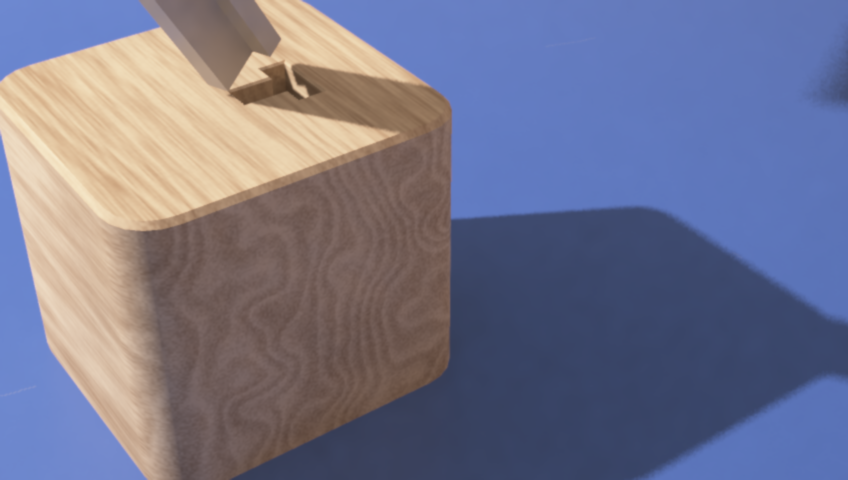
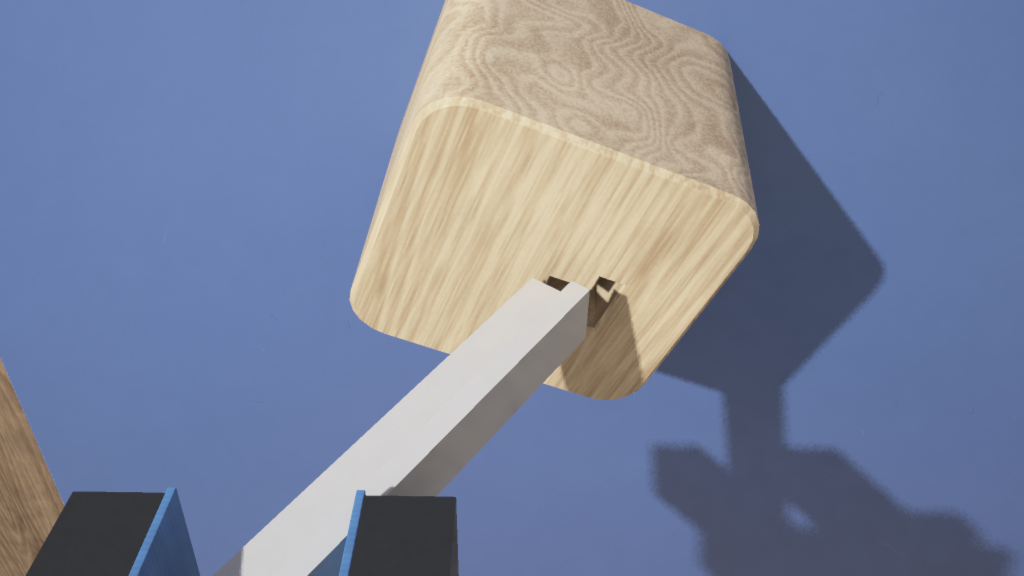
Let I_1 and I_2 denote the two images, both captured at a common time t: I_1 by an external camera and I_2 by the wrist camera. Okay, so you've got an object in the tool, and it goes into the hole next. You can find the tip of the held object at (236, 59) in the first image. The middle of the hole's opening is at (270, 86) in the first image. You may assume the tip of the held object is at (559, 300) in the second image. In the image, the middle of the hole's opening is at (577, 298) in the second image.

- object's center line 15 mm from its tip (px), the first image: (198, 9)
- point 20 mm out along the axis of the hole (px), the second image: (573, 374)
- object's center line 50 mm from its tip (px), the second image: (381, 475)
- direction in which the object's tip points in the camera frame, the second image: [0.59, -0.55, 0.59]
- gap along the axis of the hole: 0.0057 m
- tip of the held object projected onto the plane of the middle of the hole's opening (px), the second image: (560, 280)
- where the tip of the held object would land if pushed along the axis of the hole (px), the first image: (238, 87)
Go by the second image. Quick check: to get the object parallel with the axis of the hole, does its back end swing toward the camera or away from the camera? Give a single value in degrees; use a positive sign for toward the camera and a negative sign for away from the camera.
-1.5
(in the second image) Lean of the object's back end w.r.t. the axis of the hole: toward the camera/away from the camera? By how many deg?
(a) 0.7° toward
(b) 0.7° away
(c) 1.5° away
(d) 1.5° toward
d
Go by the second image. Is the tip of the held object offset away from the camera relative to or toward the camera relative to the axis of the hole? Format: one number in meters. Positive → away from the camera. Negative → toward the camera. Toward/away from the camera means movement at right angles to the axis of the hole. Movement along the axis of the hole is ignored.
-0.0047
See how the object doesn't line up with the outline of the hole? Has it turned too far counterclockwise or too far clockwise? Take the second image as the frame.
counterclockwise
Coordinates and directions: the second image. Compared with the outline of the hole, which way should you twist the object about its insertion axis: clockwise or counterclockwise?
Twist it clockwise.
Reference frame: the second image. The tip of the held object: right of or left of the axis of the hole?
left
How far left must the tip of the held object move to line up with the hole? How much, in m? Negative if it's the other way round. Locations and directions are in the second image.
-0.0034
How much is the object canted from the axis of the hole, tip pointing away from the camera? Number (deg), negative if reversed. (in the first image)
23.9
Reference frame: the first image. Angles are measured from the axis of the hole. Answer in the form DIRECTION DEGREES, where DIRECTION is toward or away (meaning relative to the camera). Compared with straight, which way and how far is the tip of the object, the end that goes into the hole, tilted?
away 23.9
